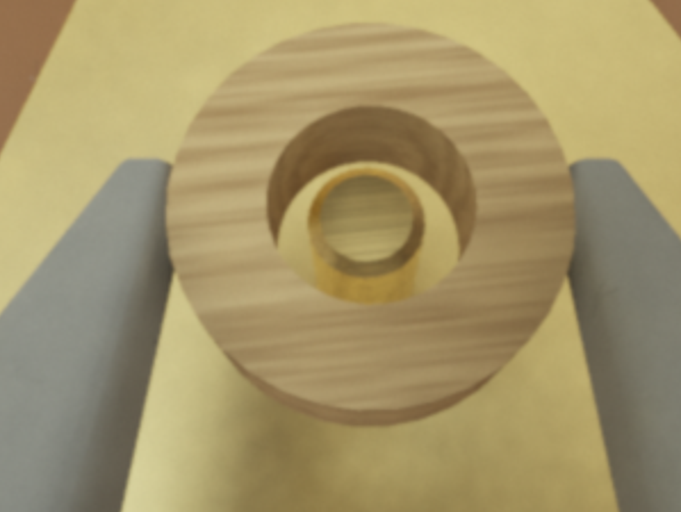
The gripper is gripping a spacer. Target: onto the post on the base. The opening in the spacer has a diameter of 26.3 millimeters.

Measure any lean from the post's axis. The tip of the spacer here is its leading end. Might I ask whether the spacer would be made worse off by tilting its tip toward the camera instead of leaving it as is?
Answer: No
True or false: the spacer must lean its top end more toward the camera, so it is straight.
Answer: False
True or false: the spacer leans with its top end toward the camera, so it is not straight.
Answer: True
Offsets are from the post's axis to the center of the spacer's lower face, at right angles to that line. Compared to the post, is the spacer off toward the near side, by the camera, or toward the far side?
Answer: Toward the near side, 6 mm.
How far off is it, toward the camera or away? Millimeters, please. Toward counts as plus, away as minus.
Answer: +6 mm
